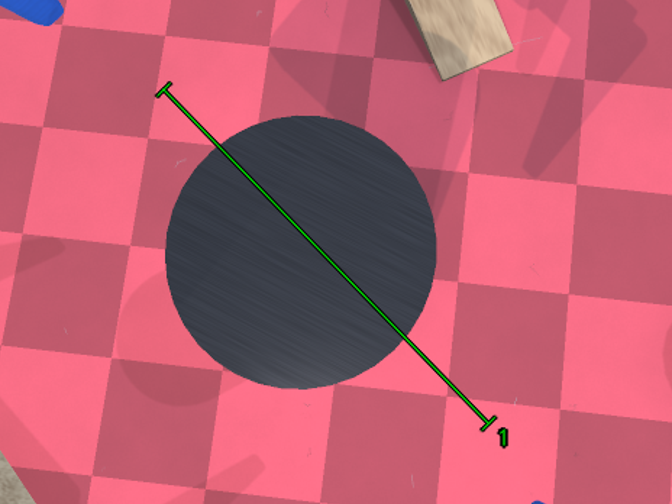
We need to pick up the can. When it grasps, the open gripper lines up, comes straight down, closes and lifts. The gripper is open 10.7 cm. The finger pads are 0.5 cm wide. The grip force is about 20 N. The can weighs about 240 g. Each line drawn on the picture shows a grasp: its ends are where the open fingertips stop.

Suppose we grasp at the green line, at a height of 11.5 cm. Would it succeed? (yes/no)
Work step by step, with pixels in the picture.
Open fingertips: (163, 89) and (488, 423)
Way in: clear.
The fingers overlap it by 1.9 cm from their tips.
Width at the pads: 5.2 cm
Once gripped, the pads press on it head-on.
Weight: about 240 g
Center of mass: (341, 248), 0.2 cm horizontally from the middle of where it's gripped
The pads can hold that.
Answer: yes
